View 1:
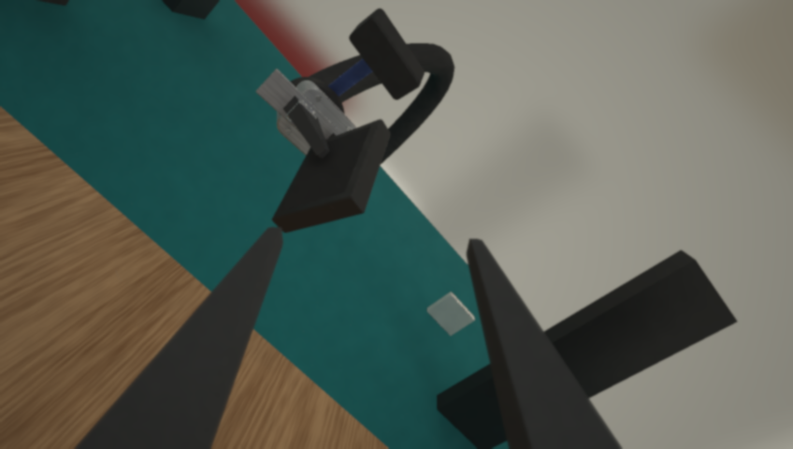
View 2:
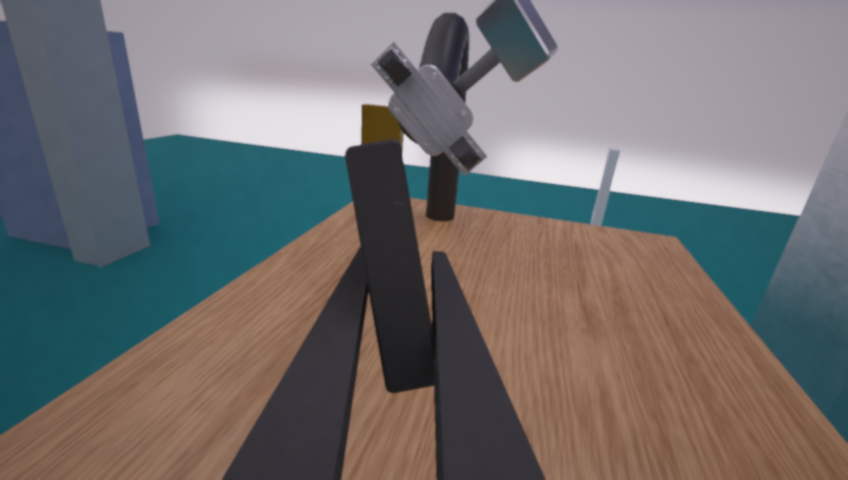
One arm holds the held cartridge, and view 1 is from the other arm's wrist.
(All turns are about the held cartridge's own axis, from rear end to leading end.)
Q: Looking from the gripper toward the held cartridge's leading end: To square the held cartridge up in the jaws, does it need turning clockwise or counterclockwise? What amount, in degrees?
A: 13° clockwise

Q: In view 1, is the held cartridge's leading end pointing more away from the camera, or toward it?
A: Toward
